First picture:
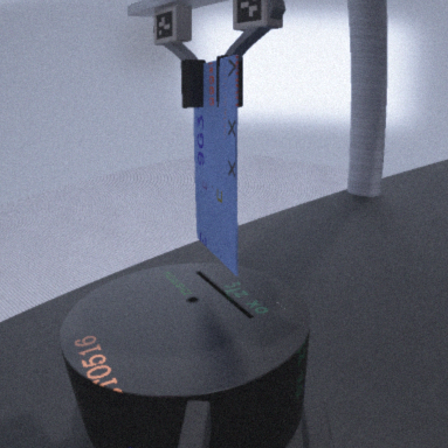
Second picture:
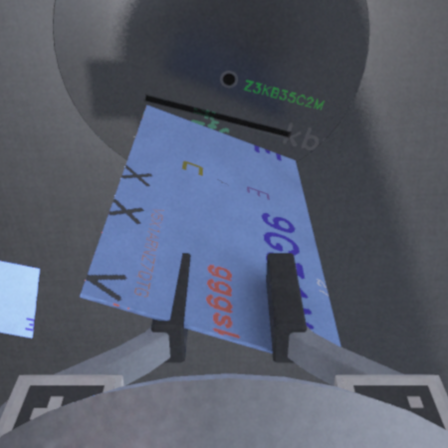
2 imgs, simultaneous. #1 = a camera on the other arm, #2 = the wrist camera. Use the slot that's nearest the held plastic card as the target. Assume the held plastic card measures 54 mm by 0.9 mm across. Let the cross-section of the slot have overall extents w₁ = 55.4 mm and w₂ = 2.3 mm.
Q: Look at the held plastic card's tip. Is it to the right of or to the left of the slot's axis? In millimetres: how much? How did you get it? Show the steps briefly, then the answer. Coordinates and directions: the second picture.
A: Leading end at [222, 134], slot at [218, 117]
Gap along the axis ≈ 19.0 mm
Pushed straight in, it lands at [223, 113]
Its miss has a component of 5.3 px to the right
Scale that way ≈ 2.69 px/mm
Offset = 5.3 / 2.69 = 2.0 mm
Answer: right, 2.0 mm

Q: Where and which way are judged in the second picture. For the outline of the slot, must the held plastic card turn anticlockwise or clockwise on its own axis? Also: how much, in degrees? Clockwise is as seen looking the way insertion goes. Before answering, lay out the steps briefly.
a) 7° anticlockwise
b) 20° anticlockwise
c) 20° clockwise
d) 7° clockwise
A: Across its leading end, its midline runs from [150, 107] to [291, 160]
Matched to the slot, that would run from [148, 116] to [294, 152]
So it's rolled about 7° clockwise
Answer: a

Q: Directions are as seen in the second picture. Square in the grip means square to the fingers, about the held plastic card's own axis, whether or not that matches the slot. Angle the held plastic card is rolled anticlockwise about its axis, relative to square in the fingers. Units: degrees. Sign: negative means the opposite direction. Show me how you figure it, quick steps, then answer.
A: Across its leading end, its midline runs from [150, 107] to [291, 160]
Square in the fingers, that would run from [146, 134] to [298, 134]
So it's rolled about 23° clockwise
Answer: -23

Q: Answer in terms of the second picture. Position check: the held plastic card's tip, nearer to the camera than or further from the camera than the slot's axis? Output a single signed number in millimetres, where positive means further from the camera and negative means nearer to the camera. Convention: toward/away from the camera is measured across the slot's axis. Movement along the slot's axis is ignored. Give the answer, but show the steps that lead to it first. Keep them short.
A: The second picture: leading end at [222, 134], slot at [218, 117]
The first picture: leading end at [215, 254], slot at [222, 291]
Let g be the gap along the axis, d the offset away from the second picture's camera, and s the offset to the right in the second picture
s ≈ 2.0 mm
In the second picture it looks 5.7 mm out along the axis: 0.39 g + 0.92 d - 0.01 s = 5.7
In the first picture it looks 17.1 mm out along the axis: 0.89 g + 0.28 d + 0.36 s = 17.1
Solving: g = 19.0 mm, d = -1.8 mm
Answer: -1.8

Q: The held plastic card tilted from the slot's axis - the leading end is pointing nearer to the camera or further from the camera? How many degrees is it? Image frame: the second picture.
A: nearer, 2°
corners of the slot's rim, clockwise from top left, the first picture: [196, 271], [200, 270], [254, 316], [249, 317]
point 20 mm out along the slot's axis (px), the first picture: [220, 252]
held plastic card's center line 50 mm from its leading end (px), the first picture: [212, 144]
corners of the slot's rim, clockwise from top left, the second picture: [146, 95], [289, 132], [287, 138], [144, 101]
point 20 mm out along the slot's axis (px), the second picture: [216, 140]
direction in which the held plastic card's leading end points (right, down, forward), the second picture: [0.00, -0.47, 0.88]
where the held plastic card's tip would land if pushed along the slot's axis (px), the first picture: [216, 291]

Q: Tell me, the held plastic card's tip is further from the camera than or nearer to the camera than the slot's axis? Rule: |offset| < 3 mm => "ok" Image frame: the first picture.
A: ok

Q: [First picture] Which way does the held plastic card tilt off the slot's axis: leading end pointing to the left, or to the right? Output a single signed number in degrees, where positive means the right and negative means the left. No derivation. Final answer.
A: -1
